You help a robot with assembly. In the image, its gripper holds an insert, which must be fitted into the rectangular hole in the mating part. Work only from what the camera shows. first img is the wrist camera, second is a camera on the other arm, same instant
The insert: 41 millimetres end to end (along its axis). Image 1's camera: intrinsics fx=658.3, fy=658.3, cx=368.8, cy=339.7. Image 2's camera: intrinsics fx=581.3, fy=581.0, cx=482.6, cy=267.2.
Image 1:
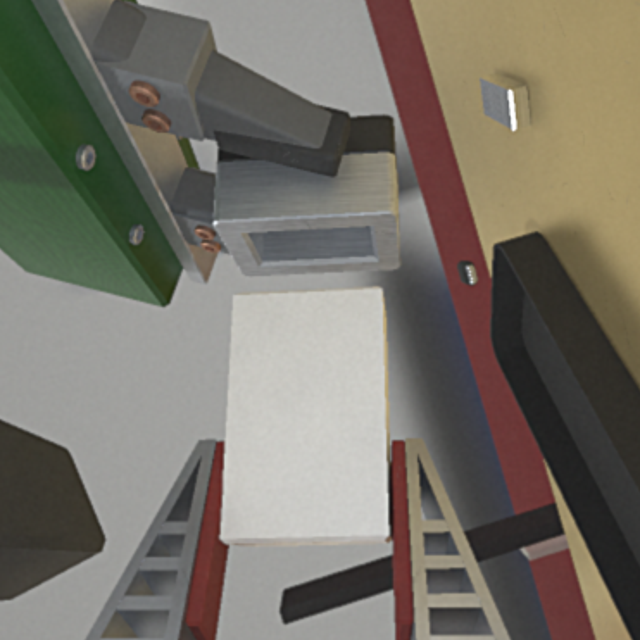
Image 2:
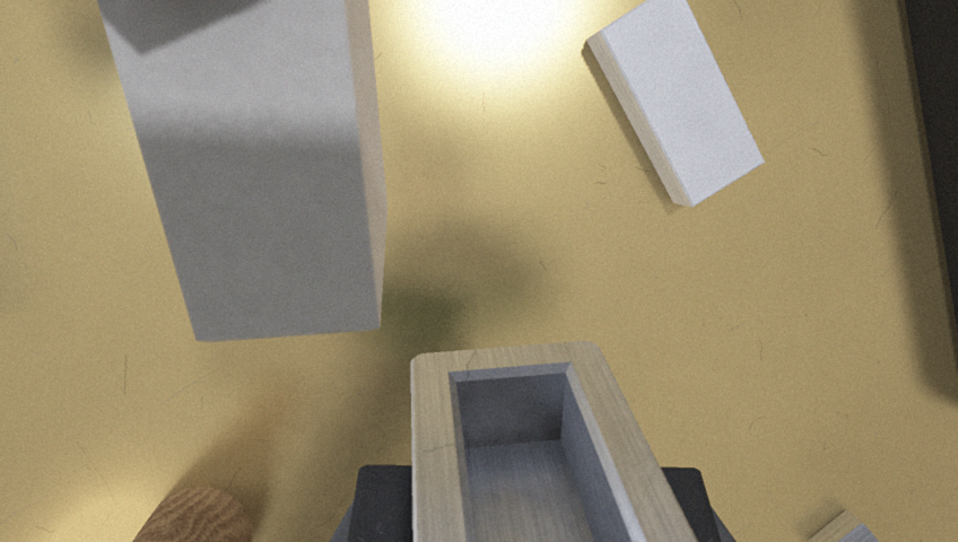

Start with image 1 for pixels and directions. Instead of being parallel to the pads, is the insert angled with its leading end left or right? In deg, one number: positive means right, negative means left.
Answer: -1
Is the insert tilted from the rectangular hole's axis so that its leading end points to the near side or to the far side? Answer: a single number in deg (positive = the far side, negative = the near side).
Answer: 0
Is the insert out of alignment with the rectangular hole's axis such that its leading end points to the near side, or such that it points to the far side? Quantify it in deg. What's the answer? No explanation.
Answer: 0°
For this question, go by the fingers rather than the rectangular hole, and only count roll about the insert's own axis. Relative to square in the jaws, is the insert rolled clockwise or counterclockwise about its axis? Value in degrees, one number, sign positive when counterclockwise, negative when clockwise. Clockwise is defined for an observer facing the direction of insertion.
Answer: 4
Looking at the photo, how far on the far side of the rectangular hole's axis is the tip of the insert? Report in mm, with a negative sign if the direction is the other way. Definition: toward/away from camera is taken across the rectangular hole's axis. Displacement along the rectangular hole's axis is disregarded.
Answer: -22
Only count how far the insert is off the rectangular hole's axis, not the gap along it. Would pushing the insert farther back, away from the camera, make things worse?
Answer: No
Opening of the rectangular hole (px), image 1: (313, 248)
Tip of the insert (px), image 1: (313, 303)
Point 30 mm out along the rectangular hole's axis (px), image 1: (311, 379)
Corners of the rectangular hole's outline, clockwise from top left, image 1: (246, 235), (369, 228), (374, 260), (262, 265)
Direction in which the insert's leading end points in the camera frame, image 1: [-0.02, -0.94, 0.33]
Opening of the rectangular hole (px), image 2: (530, 442)
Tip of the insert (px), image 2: (312, 267)
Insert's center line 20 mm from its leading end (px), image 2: (277, 50)
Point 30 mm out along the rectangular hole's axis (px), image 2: (539, 194)
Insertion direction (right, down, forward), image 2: [0.01, 0.88, 0.47]
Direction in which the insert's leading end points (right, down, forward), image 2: [0.01, 0.88, 0.47]
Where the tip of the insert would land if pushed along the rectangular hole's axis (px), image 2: (341, 437)
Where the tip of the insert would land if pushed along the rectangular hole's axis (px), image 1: (314, 194)
